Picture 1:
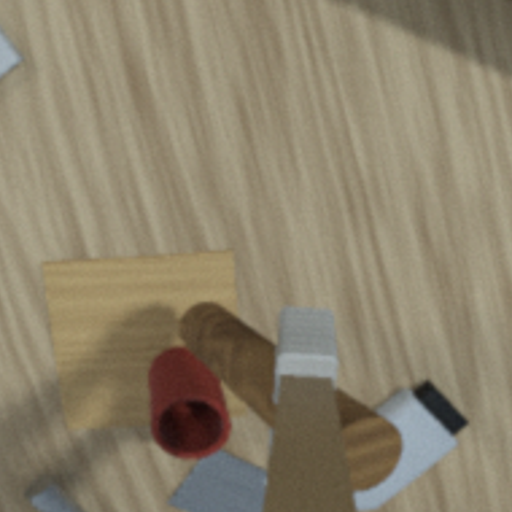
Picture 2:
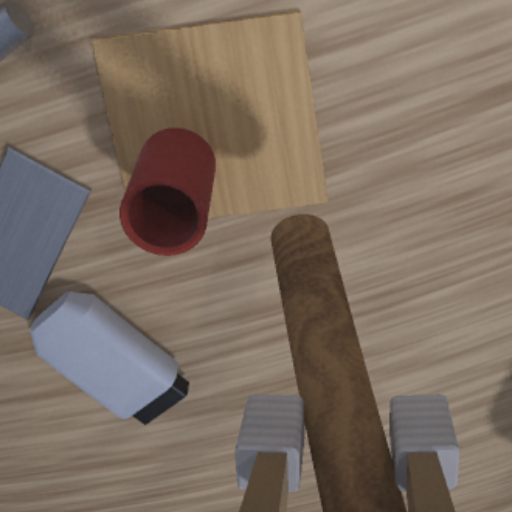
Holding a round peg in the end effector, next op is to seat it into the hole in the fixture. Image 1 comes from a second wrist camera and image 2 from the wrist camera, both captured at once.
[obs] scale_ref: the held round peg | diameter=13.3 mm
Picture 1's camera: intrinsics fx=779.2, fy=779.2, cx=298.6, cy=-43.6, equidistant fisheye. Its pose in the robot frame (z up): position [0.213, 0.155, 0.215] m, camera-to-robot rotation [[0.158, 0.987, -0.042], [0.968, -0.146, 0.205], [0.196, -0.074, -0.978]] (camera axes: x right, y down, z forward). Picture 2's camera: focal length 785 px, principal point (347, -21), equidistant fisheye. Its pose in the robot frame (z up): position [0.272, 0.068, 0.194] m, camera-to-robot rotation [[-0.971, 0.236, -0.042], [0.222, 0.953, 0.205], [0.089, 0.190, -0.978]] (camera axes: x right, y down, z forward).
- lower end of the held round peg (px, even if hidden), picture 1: (204, 326)
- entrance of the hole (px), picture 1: (191, 428)
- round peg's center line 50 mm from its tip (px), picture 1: (291, 398)
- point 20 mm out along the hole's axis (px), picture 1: (197, 468)
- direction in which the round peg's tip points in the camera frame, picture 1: [-0.42, 0.16, 0.89]
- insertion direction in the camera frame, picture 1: [-0.20, 0.07, 0.98]
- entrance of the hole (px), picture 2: (162, 218)
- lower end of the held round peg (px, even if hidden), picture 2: (299, 233)
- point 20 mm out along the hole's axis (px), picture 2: (150, 263)
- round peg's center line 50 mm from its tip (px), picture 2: (340, 414)
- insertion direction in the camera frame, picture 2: [-0.09, -0.19, 0.98]
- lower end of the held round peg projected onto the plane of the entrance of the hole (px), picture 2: (299, 225)
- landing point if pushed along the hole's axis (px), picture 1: (203, 320)
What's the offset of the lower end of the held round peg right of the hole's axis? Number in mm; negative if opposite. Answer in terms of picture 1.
7.7
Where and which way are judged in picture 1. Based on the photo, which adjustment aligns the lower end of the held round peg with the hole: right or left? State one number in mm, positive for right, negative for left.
-7.7
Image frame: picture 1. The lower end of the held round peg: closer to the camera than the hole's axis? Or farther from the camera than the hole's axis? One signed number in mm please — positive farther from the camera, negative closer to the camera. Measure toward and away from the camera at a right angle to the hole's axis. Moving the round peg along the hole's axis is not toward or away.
-30.5
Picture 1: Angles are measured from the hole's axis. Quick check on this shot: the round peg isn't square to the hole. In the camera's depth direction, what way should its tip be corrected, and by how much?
Toward the camera, 4°
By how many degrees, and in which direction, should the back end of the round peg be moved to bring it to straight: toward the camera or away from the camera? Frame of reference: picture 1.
4°, away from the camera
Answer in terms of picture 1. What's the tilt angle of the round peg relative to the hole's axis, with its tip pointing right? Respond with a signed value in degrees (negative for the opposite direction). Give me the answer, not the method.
-14
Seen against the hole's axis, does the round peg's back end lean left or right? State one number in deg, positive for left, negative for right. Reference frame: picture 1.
-14
